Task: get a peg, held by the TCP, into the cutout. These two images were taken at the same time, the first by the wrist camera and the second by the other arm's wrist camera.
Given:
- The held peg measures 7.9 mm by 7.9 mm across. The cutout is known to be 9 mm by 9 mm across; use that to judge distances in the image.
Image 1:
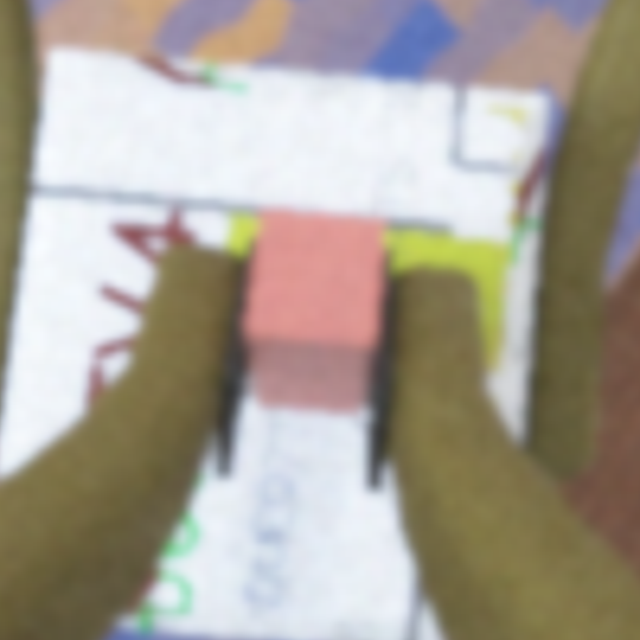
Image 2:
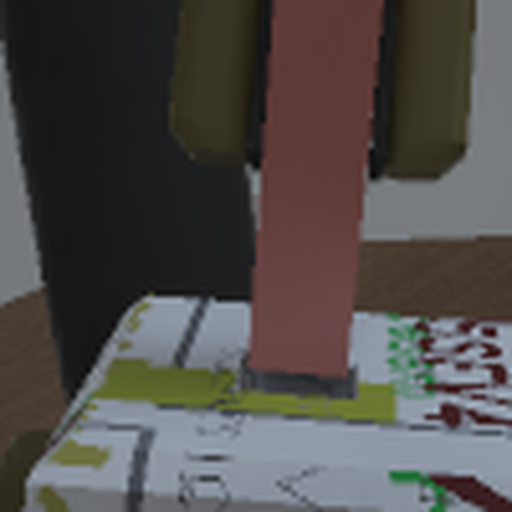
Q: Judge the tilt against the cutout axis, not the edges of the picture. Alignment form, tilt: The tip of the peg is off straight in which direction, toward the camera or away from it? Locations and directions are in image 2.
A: The tip is off straight by 11° away from the camera.
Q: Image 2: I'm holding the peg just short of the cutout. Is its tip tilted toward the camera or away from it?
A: Away from the camera.
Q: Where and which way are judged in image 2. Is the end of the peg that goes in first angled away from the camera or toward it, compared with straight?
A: away
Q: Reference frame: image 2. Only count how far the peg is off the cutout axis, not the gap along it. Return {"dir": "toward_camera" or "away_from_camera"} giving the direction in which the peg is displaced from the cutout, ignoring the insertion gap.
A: {"dir": "away_from_camera"}
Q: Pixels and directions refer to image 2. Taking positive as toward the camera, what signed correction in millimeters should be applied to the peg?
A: +1.4 mm
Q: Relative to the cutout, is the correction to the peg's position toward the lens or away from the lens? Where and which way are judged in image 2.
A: Toward the lens
